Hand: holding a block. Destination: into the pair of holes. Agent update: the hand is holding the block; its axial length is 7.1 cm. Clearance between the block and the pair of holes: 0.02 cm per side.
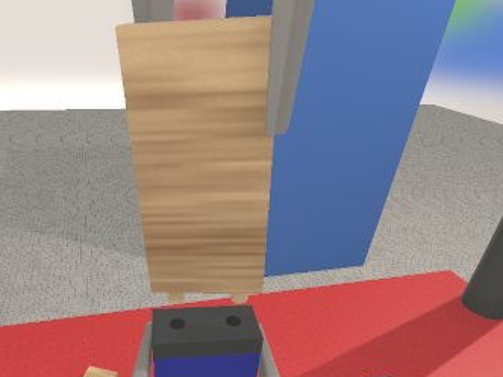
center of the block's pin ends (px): (207, 299)
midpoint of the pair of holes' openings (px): (205, 322)
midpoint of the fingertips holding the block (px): (213, 131)
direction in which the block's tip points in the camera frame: [0.05, 0.83, 0.55]
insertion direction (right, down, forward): [-0.02, 0.83, 0.55]
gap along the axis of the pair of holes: 14.7 mm
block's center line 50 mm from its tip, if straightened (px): (216, 128)
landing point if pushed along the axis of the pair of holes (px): (205, 335)
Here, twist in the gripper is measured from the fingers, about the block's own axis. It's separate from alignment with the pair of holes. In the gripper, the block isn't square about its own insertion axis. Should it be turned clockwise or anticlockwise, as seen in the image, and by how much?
clockwise, 30°
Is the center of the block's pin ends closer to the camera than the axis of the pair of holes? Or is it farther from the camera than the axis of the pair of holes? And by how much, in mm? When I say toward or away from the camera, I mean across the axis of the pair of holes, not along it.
closer, 6.0 mm
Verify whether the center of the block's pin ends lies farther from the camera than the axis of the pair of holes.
no
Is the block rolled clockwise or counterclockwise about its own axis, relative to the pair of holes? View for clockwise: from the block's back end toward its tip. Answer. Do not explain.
clockwise
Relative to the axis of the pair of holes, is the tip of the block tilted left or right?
right
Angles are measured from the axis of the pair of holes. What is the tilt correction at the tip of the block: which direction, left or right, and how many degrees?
Left, 4°
